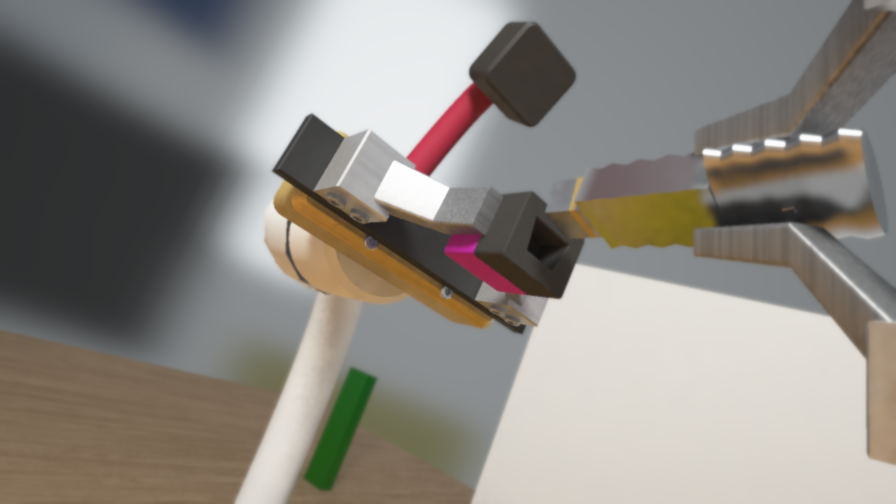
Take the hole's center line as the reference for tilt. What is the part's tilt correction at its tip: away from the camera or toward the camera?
The tip needs 6.3° away from the camera.

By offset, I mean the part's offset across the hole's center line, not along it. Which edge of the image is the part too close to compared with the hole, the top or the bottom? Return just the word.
top

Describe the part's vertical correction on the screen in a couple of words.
Move it down

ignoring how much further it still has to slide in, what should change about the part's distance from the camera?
make it farther

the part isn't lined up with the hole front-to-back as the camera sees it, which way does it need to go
back, away from the camera

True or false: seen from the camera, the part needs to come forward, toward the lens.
False

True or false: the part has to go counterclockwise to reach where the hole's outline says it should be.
True.

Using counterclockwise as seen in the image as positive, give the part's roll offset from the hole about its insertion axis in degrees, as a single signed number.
-4.1

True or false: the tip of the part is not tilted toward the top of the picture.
True
